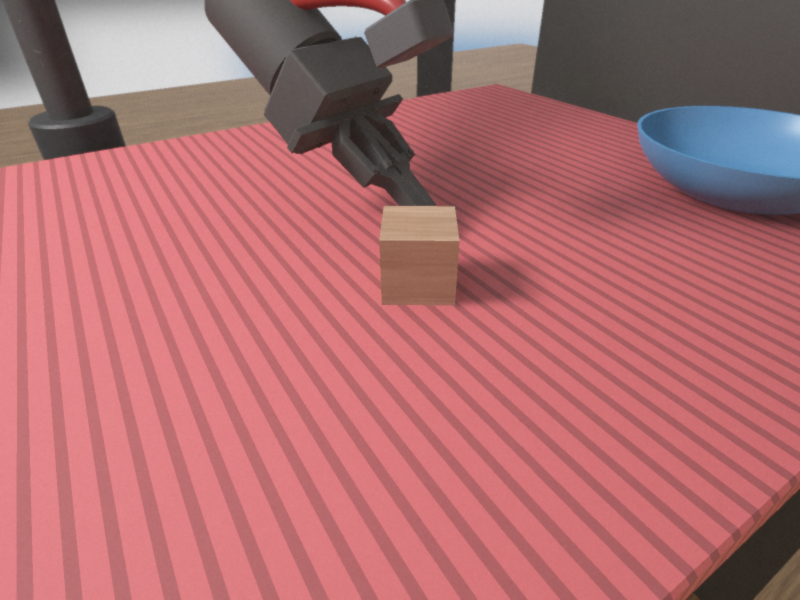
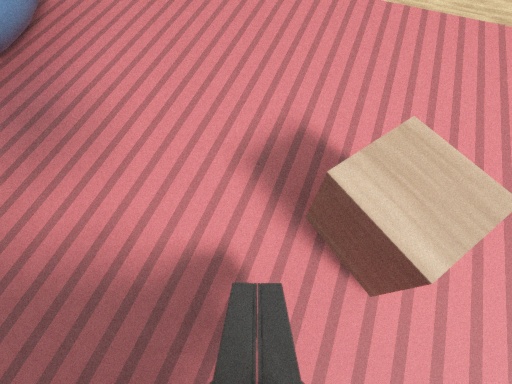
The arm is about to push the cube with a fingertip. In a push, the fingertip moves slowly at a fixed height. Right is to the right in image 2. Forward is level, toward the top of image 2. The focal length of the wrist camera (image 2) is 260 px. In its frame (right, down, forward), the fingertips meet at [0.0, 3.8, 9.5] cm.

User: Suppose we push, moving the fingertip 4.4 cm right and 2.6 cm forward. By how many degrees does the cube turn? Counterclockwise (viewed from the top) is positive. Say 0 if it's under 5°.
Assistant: 0
